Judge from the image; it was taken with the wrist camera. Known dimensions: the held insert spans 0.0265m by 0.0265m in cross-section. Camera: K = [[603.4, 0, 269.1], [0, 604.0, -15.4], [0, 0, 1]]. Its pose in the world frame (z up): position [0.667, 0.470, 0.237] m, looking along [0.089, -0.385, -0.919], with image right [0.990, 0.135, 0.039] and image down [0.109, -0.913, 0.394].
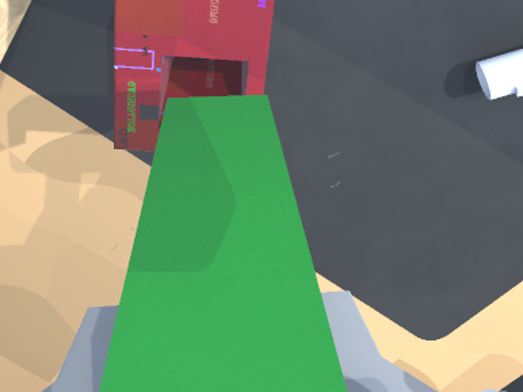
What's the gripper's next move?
Swing the held insert's rear end 15° away from the viewer, pivoting on its leading end. Twist it 5° clockwise, as seen from its rear end. Shift the held insert 6 mm to the left and 6 mm away from the viewer. Then slide it straight in.

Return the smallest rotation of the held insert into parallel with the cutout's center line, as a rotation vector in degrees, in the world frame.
[15, -1, 0]

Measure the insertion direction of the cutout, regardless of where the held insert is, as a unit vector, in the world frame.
[0.00, 0.00, -1.00]

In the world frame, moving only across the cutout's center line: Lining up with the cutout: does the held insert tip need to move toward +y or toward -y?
-y

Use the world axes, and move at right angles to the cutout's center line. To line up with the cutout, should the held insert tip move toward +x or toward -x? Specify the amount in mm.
6 mm -x

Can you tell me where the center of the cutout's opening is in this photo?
(202, 95)

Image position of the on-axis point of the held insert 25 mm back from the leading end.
(219, 187)

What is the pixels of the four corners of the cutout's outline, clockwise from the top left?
(160, 55), (249, 61), (241, 133), (158, 128)

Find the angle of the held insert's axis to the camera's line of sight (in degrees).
23

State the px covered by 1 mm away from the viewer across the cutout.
2.7

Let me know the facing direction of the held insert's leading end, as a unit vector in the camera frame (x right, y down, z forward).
[-0.09, -0.14, 0.99]

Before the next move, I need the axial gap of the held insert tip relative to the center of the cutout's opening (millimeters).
31

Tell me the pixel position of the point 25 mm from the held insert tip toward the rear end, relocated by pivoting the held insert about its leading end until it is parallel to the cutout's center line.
(214, 212)

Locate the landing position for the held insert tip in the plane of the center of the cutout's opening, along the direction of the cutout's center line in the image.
(222, 81)

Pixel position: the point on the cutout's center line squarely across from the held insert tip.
(195, 159)
